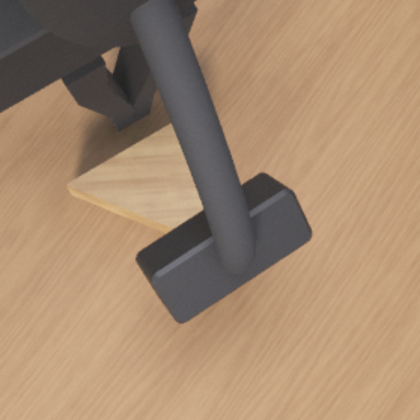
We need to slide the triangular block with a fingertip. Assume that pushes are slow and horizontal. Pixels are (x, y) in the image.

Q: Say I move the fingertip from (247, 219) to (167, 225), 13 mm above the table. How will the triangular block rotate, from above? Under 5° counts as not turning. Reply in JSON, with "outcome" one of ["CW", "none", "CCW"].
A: {"outcome": "CW"}

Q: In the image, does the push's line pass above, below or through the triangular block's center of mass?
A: Below it

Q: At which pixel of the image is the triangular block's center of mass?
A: (156, 183)

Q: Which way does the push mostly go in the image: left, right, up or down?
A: left
